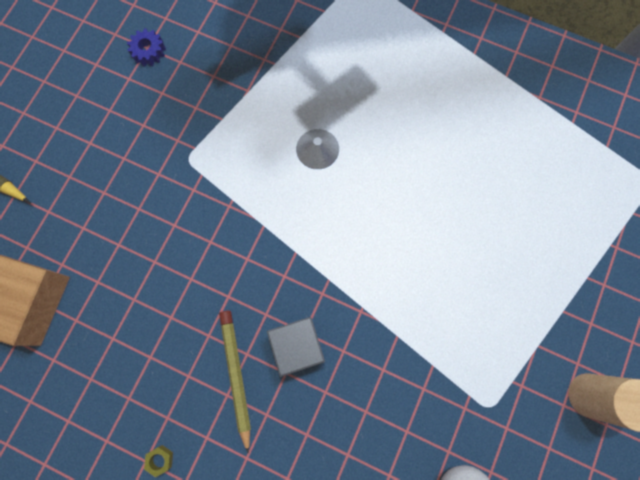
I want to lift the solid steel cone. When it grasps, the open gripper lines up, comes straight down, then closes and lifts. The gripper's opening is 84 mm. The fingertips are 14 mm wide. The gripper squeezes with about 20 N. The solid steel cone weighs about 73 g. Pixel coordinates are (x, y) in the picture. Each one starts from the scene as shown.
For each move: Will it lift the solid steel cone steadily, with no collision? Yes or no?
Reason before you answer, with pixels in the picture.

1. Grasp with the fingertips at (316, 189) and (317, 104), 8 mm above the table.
Way in: clear.
The fingers overlap it by 9 mm from their tips.
They meet a corner or a slope.
That's too steep for friction to hold.
Answer: No

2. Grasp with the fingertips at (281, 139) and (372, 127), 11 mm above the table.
Way in: clear.
The fingers overlap it by 6 mm from their tips.
They meet a corner or a slope.
That's too steep for friction to hold.
Answer: No
